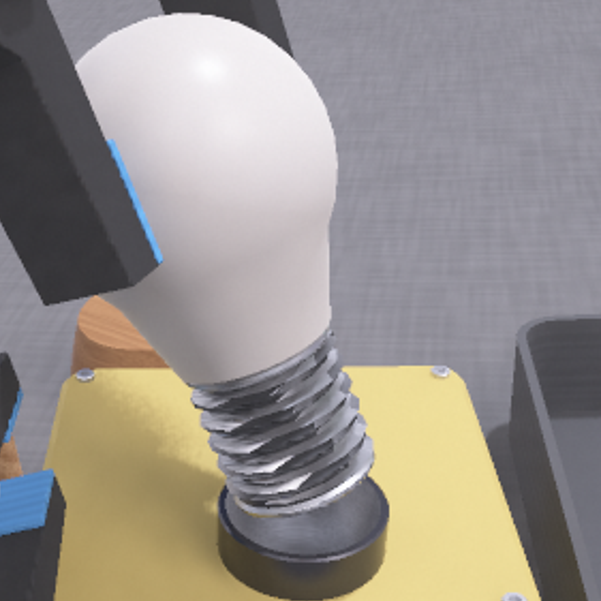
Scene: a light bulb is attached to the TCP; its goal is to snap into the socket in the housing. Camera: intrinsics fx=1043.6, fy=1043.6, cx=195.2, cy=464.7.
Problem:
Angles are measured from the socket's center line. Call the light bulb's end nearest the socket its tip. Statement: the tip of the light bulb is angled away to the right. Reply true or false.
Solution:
true
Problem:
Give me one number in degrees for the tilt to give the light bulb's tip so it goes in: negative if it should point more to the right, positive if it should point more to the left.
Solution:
+21°
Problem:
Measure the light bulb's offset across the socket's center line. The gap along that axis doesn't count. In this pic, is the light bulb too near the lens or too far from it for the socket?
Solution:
Too near
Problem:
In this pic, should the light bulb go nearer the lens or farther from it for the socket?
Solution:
Farther
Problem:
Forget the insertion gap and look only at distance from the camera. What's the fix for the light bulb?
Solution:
Move it away from the camera.
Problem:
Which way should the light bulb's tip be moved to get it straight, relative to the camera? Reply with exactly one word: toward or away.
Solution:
away
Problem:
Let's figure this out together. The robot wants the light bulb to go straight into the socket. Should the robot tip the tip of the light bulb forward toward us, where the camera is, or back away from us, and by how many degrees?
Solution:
Back away from us, 9 degrees.
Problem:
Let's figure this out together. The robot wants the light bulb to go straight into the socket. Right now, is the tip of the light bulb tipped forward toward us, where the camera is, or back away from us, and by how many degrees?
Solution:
Forward toward us, 9 degrees.
